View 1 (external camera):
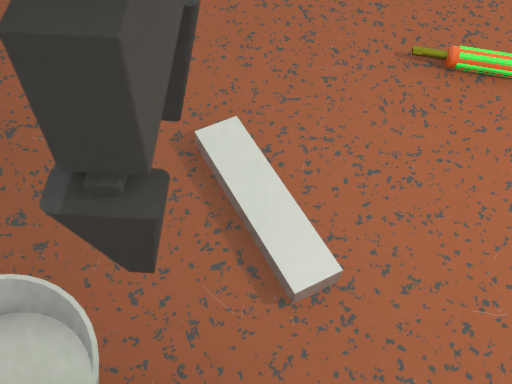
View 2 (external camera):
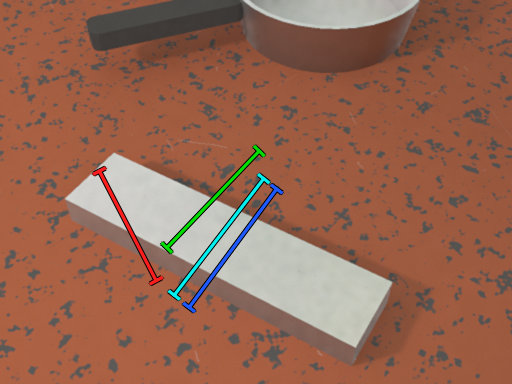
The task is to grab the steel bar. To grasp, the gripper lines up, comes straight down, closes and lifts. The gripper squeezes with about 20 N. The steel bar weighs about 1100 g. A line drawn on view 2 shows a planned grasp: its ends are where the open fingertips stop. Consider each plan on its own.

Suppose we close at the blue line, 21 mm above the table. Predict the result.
The fingers miss it, and close on air.

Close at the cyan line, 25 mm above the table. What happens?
The fingers miss it, and close on air.

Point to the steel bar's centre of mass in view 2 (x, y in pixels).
(220, 248)
